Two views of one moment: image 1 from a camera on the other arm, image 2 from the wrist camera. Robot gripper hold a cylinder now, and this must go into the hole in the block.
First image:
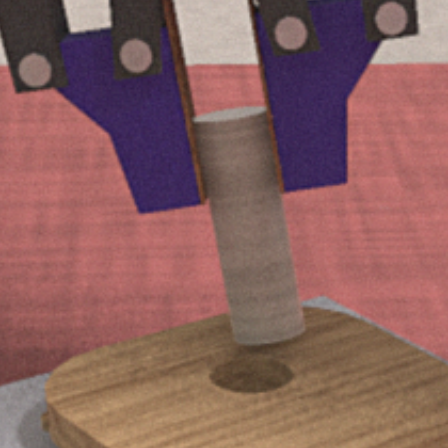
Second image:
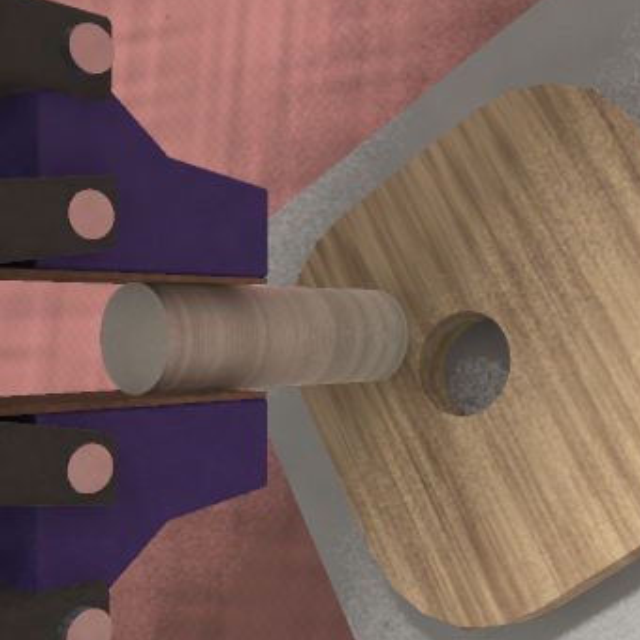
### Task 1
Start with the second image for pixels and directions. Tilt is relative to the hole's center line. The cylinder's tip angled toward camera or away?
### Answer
toward
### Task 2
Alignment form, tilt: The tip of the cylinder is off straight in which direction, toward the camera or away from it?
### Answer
The tip is off straight by 8° toward the camera.
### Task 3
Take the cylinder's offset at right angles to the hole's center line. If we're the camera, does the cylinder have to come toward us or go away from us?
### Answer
toward us
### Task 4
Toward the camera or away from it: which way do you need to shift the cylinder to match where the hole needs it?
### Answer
Toward
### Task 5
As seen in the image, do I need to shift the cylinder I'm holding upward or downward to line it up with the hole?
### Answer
downward
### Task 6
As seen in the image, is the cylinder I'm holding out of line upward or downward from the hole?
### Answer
upward
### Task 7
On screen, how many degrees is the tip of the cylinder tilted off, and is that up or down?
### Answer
10°, up
